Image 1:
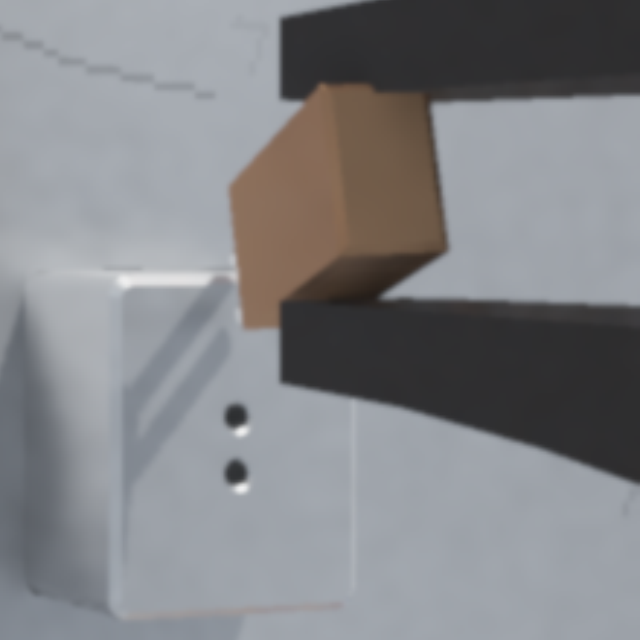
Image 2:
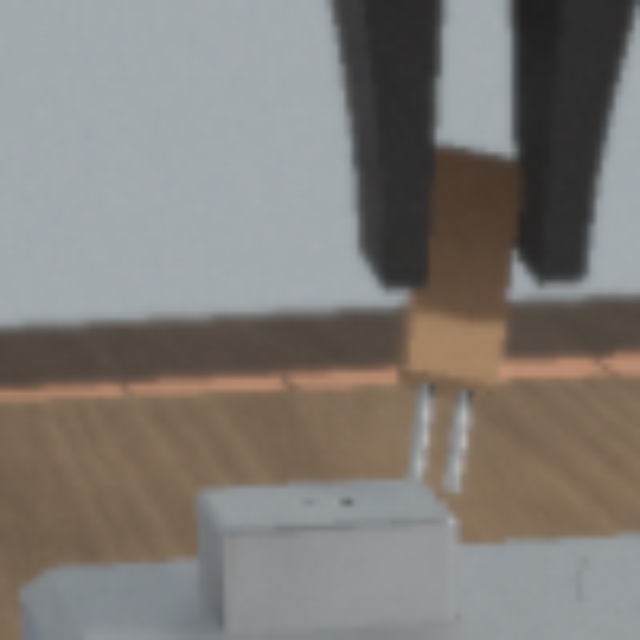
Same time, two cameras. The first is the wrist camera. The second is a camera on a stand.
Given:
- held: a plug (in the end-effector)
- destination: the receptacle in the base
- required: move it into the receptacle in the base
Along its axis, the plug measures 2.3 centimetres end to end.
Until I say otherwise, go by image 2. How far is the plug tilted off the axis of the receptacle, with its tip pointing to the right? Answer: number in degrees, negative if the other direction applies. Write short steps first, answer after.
Tip at (433, 486)
20 mm back along its center line: (471, 198)
If it were straight, that would be at (430, 183)
The difference has a component of 43.1 px to the right
At about 15.39 px/mm, that's 43.1 / 15.39 = 2.8 mm
Its rear end leans asin(2.8 / 20) = 8° that way, so its tip points to the left
Answer: -8

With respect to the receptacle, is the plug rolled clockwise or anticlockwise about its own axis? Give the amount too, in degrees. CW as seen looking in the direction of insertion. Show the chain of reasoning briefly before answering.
Across its tip, its midline runs from (407, 481) to (459, 490)
Matched to the receptacle, that would run from (407, 481) to (459, 490)
So it's rolled about 0°
Answer: 0 deg

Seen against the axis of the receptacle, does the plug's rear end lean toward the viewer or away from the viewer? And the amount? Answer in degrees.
away, 28 deg

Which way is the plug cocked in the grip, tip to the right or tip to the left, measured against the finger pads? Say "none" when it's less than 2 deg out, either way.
left

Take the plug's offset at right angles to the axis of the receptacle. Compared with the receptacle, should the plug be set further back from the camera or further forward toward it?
Further forward

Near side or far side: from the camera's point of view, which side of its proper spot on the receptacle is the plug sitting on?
Far side
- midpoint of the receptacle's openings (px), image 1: (238, 445)
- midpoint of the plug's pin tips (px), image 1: (244, 286)
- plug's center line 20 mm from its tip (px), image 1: (363, 184)
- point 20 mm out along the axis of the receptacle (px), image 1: (609, 504)
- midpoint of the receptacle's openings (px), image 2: (325, 502)
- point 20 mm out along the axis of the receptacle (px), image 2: (320, 197)
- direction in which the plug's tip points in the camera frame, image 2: [-0.09, 0.95, -0.29]
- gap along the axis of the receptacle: 0.7 mm
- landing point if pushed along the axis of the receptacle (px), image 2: (433, 496)
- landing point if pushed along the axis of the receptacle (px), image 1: (234, 286)

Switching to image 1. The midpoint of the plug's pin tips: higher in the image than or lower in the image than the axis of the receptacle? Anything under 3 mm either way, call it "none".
higher

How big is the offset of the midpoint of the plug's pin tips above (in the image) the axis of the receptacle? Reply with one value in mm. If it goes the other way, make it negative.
7.0
